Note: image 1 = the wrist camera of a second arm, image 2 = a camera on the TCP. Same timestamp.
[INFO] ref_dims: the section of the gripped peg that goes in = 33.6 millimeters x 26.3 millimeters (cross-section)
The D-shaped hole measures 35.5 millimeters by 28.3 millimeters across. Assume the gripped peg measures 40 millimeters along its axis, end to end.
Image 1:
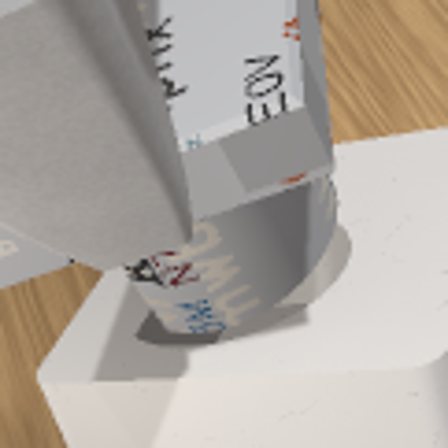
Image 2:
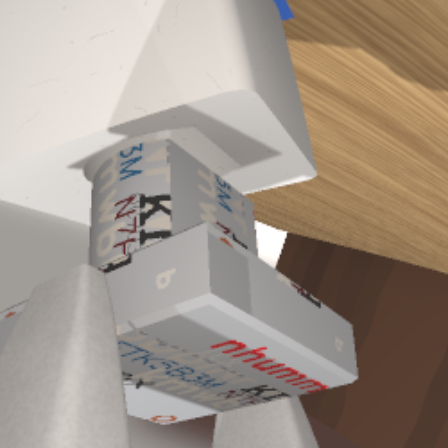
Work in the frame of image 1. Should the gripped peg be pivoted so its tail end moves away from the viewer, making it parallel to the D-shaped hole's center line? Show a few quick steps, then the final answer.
If it were straight, the gripped peg would be seen about 63° from end-on
It's seen about 46° from end-on
Its tail end leans 63 - 46 = 17° toward the viewer, so its leading end points away from the viewer
Final answer: yes

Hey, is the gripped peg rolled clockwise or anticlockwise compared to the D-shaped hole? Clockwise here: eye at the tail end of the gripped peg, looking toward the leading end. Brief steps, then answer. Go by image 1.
Across its leading end, its midline runs from (144, 265) to (312, 208)
Matched to the D-shaped hole, that would run from (147, 247) to (311, 227)
So it's rolled about 15° anticlockwise
Final answer: anticlockwise

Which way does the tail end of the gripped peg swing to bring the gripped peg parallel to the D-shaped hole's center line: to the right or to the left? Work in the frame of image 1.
right

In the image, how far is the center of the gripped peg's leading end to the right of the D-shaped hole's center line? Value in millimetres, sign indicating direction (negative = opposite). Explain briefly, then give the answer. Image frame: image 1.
Leading end at (225, 238), D-shaped hole at (231, 276)
Gap along the axis ≈ 5.8 mm
Pushed straight in, it lands at (236, 271)
Its miss has a component of 6.2 px to the right
Scale that way ≈ 6.86 px/mm
Offset = 6.2 / 6.86 = 0.9 mm
Final answer: 0.9
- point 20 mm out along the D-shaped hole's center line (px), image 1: (193, 155)
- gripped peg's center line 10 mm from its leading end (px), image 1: (199, 193)
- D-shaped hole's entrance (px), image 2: (171, 161)
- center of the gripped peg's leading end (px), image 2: (175, 190)
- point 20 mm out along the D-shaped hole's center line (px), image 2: (186, 258)
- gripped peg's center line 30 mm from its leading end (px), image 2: (179, 328)
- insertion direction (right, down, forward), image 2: [-0.14, -0.99, 0.03]
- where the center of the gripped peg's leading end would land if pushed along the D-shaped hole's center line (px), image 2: (171, 163)
